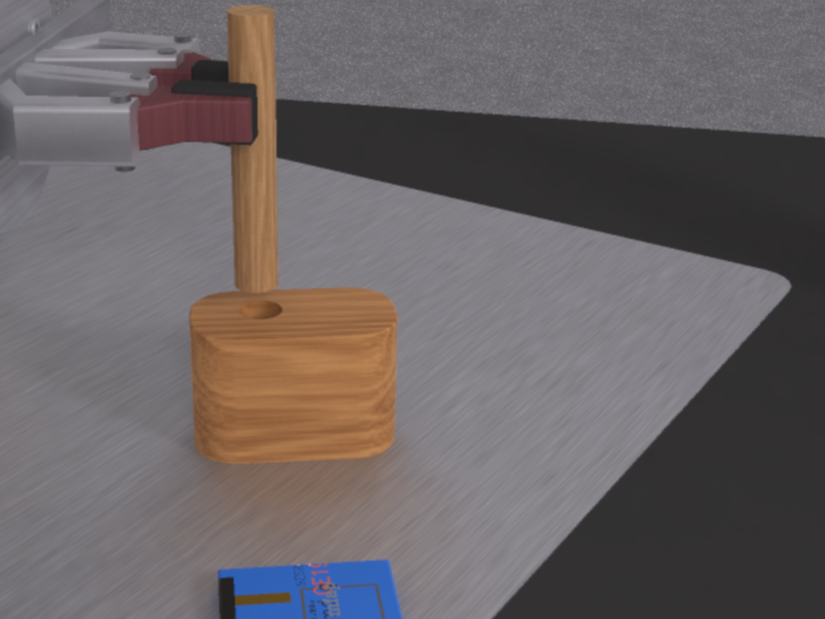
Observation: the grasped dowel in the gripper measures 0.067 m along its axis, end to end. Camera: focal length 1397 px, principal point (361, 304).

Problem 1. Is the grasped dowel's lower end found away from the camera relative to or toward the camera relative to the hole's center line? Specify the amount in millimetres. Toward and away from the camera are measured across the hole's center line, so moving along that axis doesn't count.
Toward, 0.7 mm
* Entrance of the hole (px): (260, 309)
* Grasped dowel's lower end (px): (256, 283)
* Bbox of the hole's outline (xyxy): [238, 300, 282, 319]
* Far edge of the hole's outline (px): (260, 300)
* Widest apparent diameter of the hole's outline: 44 px
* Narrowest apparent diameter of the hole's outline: 19 px
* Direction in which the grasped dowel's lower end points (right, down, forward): [-0.01, 0.91, 0.42]
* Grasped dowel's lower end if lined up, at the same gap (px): (259, 282)
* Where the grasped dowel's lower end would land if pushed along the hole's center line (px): (257, 311)
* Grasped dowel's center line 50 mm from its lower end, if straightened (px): (252, 85)
